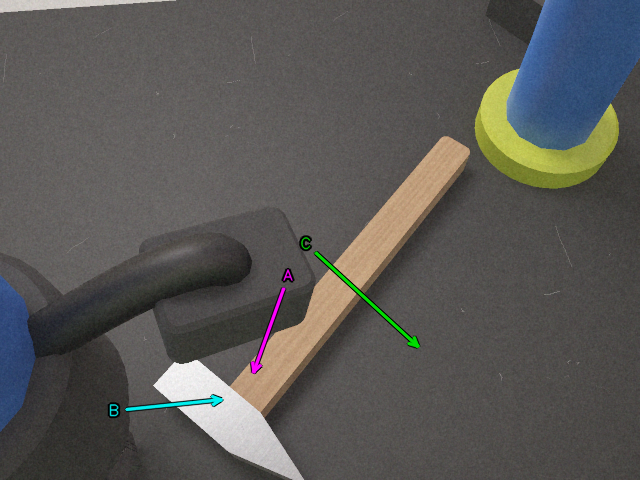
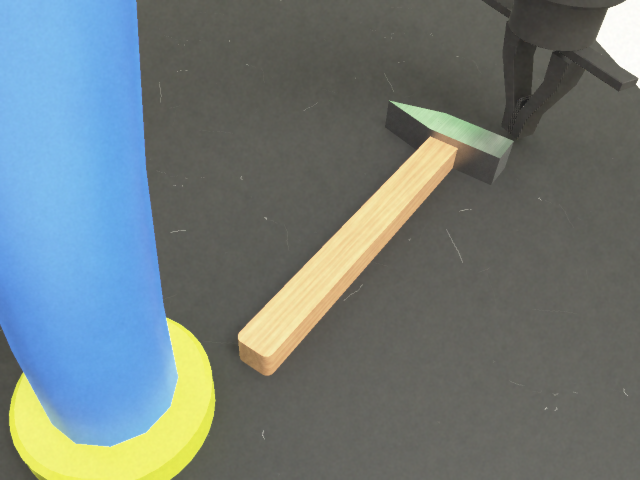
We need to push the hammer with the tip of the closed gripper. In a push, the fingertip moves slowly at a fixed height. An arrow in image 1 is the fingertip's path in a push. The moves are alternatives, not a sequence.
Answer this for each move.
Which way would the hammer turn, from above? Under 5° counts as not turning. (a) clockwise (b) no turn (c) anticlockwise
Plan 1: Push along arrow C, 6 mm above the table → a
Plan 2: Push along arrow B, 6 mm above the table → a
